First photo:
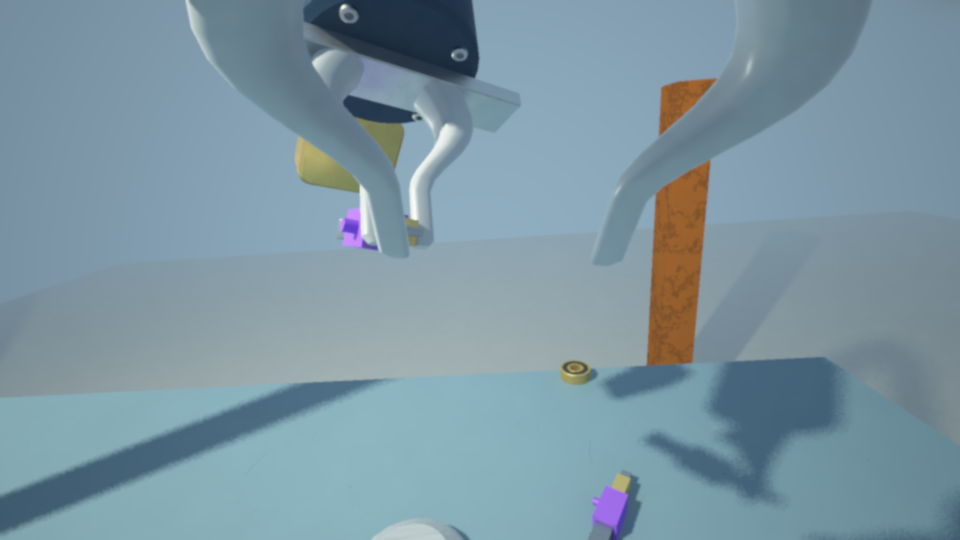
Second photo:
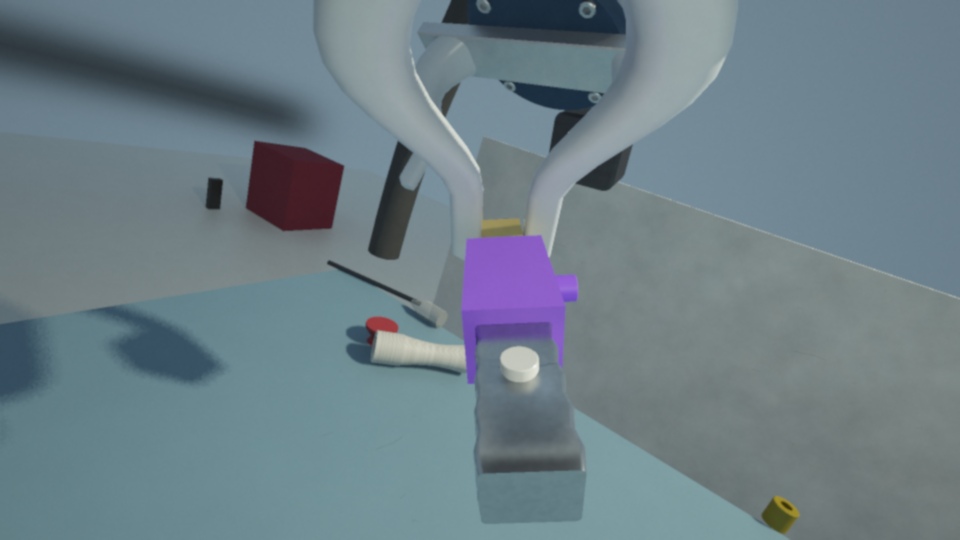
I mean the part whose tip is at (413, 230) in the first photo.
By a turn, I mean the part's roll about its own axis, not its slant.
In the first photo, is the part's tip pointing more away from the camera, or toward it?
Toward
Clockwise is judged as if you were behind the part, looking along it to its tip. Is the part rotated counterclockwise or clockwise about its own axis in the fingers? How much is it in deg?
5° counterclockwise
